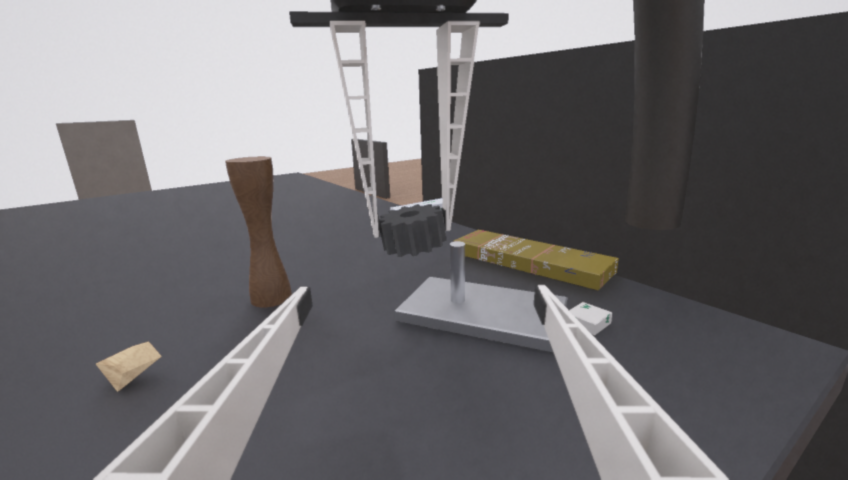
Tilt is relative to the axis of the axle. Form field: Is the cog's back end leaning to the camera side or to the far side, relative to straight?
The back end leans 2° to the camera side.

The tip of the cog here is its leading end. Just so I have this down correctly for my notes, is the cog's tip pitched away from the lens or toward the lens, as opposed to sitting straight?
Away

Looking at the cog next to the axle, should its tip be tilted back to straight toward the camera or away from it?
Its tip should be tilted back toward the camera.

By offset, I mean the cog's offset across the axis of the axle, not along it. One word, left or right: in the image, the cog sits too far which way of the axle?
left

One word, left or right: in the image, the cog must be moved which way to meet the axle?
right

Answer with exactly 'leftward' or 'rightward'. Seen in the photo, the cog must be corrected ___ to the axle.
rightward

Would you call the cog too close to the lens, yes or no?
Yes

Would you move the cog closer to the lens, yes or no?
No

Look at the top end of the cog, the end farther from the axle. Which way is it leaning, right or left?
Left
